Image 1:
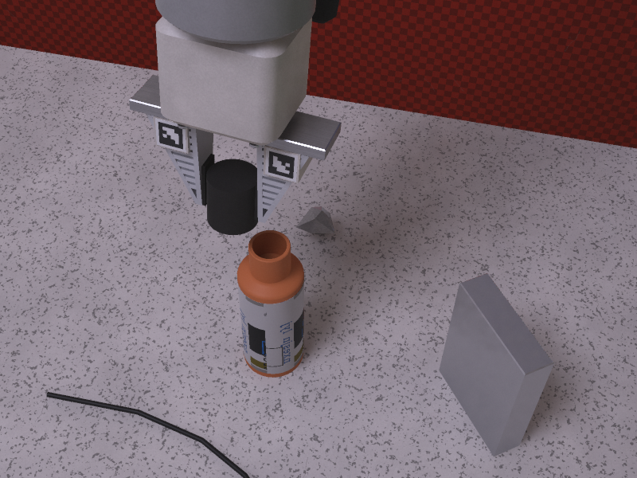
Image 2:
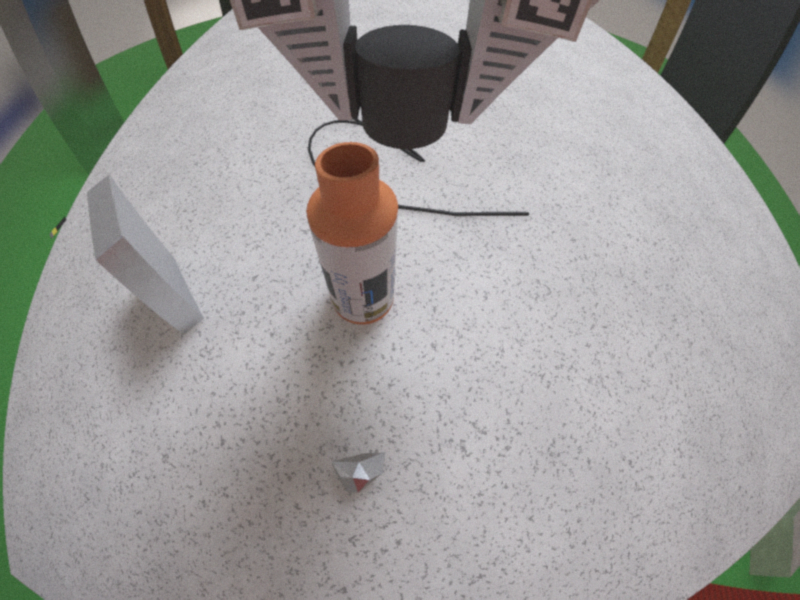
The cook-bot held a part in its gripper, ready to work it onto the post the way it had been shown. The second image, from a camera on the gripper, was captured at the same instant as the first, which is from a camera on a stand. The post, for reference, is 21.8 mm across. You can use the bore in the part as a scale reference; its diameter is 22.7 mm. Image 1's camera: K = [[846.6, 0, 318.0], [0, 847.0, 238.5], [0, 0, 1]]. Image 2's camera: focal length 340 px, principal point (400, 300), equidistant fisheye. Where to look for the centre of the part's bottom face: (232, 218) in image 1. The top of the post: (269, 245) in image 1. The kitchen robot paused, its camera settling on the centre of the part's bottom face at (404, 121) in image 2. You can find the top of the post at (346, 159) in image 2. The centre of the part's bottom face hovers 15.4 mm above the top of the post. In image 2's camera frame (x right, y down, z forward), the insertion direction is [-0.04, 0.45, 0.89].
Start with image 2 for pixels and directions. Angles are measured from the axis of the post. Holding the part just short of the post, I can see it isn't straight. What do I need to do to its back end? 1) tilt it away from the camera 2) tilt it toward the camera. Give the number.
1
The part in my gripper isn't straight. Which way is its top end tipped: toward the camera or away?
Toward the camera.
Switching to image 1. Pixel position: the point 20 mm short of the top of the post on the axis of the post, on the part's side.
(268, 219)
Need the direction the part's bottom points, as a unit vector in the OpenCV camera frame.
[-0.07, 0.73, 0.68]
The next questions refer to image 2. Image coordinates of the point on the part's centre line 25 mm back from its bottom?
(407, 51)
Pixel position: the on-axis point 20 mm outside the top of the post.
(341, 110)
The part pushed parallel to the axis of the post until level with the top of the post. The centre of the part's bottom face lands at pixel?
(402, 158)
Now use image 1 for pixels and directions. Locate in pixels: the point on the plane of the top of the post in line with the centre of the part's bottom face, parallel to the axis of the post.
(234, 238)
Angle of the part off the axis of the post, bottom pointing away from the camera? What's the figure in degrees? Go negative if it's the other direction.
-6
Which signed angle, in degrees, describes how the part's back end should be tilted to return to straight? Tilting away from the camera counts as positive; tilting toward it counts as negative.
-6°
